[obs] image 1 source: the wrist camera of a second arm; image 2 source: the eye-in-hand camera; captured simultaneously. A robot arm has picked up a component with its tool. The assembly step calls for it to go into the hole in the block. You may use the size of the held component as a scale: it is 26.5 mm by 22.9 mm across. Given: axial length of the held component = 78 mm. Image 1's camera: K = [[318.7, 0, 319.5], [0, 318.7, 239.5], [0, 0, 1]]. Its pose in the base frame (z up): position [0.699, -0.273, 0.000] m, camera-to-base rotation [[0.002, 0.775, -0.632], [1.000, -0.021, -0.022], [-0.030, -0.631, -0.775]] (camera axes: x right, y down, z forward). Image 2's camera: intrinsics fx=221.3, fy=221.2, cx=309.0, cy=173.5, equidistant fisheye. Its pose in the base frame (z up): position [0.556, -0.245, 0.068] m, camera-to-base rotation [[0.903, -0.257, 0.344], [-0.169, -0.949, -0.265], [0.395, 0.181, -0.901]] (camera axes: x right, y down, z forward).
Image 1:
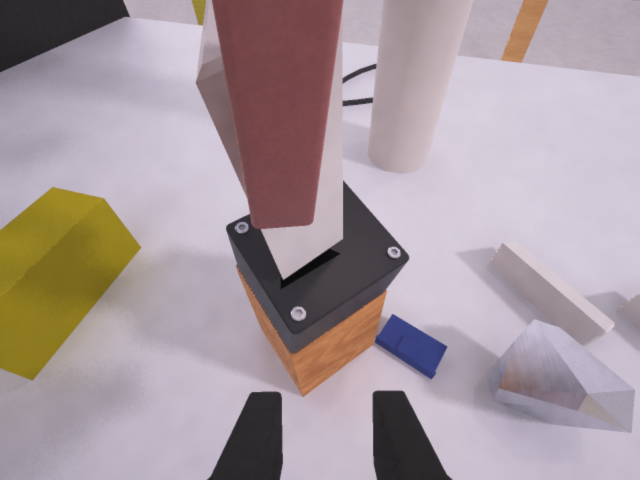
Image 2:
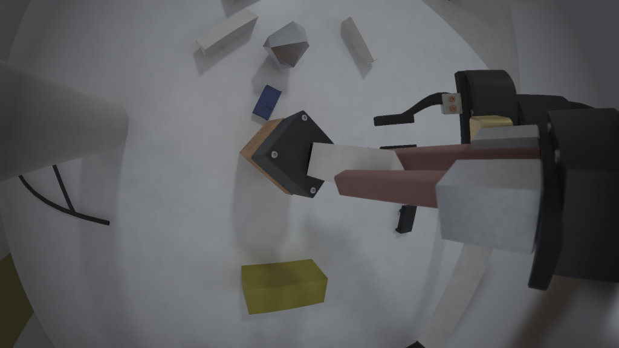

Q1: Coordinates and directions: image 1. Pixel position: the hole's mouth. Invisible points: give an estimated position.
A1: (300,254)
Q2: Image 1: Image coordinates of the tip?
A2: (302,245)
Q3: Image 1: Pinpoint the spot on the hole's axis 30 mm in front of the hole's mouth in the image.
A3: (304,210)
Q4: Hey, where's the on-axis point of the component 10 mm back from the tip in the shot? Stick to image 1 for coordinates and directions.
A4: (299,232)
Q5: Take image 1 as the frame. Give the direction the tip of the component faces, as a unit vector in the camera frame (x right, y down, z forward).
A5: [0.06, 0.48, 0.87]
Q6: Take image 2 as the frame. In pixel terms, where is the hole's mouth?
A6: (316,160)
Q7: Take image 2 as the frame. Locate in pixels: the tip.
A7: (316,160)
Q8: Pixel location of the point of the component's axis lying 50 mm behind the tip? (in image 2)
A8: (362,169)
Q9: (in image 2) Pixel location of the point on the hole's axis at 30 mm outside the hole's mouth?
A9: (338,158)
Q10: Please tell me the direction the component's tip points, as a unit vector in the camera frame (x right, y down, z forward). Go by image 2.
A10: [-0.56, -0.17, 0.81]
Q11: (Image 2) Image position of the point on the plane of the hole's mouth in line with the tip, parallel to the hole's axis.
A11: (314,160)
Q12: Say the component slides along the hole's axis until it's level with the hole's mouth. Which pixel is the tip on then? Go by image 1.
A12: (301,250)
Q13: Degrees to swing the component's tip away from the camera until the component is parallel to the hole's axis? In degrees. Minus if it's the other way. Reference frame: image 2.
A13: 2
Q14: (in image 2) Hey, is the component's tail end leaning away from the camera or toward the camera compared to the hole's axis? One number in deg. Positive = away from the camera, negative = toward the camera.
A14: 2
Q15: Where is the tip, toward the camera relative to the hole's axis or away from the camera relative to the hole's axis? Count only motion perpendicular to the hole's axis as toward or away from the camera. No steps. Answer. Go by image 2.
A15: toward
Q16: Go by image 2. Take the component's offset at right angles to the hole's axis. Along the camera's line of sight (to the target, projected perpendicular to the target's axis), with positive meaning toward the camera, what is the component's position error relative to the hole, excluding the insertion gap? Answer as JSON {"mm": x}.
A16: {"mm": 2}
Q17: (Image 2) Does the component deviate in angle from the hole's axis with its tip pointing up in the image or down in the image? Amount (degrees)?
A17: up, 9°
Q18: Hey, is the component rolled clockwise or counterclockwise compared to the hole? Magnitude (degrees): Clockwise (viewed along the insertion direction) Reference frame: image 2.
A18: counterclockwise, 2°
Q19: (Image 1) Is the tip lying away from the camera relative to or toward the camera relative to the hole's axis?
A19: away
